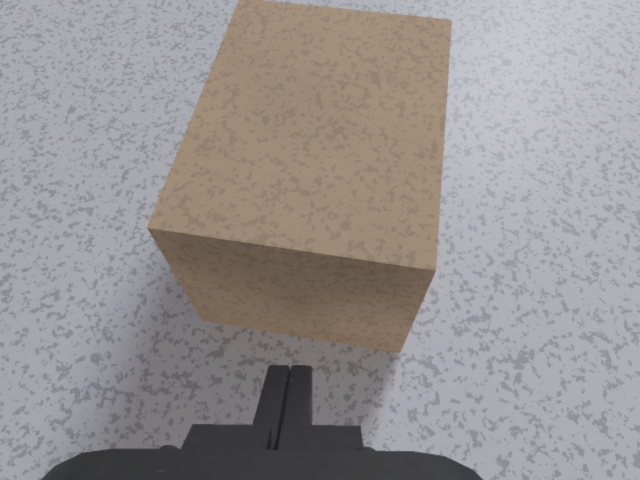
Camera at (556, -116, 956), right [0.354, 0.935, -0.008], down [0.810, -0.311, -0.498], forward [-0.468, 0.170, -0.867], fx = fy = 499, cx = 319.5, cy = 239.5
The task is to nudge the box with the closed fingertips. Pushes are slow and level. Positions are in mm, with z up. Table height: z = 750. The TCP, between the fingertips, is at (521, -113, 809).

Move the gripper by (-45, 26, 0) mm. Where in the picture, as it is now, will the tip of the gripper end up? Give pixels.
(319, 239)

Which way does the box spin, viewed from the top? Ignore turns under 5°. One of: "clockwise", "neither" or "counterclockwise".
neither

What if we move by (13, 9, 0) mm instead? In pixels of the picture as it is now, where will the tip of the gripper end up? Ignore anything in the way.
(334, 424)

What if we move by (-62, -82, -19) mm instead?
(16, 322)
